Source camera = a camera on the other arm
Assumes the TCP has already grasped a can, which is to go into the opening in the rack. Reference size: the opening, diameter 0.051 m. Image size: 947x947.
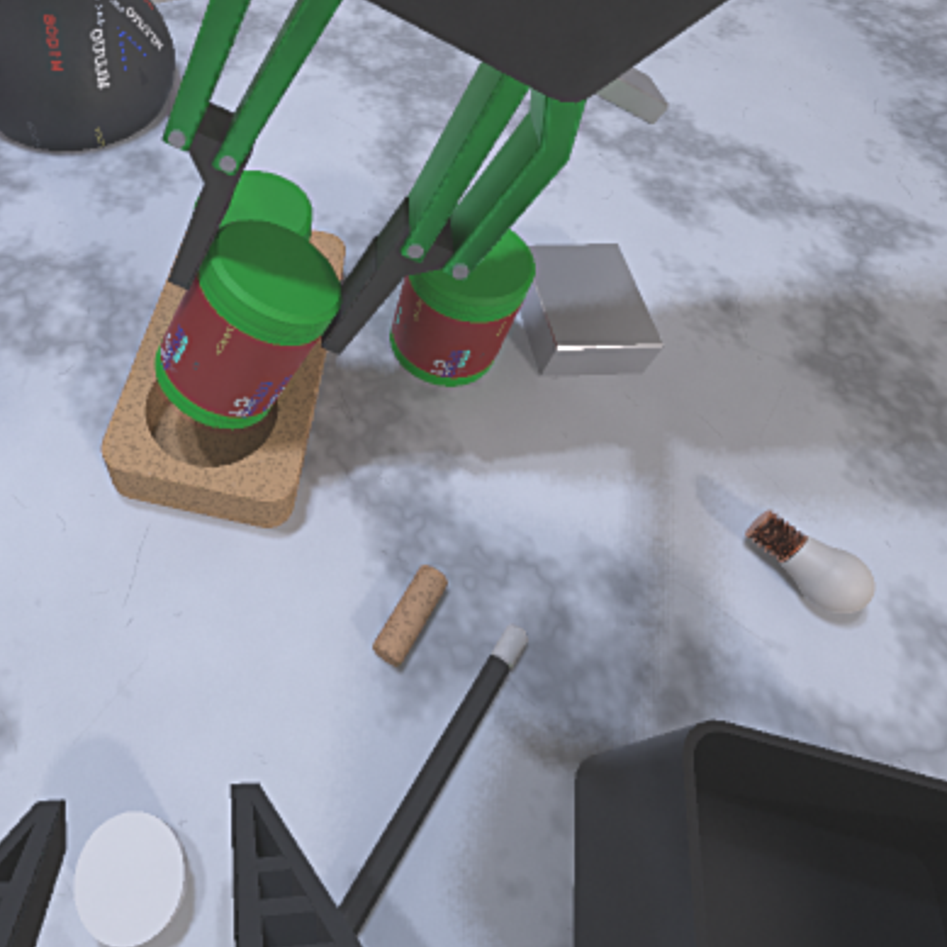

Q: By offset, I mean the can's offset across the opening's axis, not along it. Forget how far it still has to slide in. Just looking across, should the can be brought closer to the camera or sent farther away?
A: closer
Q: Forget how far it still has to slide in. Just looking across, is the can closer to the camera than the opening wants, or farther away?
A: farther away
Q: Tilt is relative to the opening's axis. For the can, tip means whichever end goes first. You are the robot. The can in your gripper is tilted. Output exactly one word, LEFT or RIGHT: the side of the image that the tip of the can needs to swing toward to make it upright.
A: RIGHT
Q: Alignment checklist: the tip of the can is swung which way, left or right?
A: left
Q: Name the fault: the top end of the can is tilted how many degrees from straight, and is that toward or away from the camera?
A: 6.5 degrees away from the camera
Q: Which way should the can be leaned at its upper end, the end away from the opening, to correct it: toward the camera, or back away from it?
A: Toward the camera
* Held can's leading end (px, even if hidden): (213, 379)
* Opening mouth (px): (211, 406)
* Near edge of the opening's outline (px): (216, 466)
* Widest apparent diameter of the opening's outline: 133 px
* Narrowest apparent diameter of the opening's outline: 115 px
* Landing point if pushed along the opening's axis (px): (214, 394)
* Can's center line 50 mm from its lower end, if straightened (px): (207, 295)
